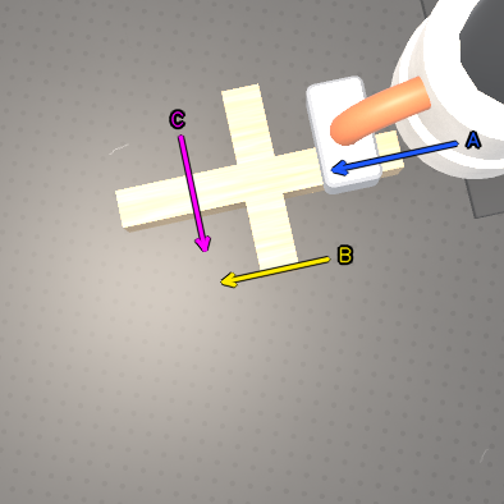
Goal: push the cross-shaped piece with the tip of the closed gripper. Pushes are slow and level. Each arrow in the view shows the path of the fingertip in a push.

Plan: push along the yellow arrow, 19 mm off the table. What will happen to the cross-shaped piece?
It slides, and turns clockwise by about 35° (seen from above).
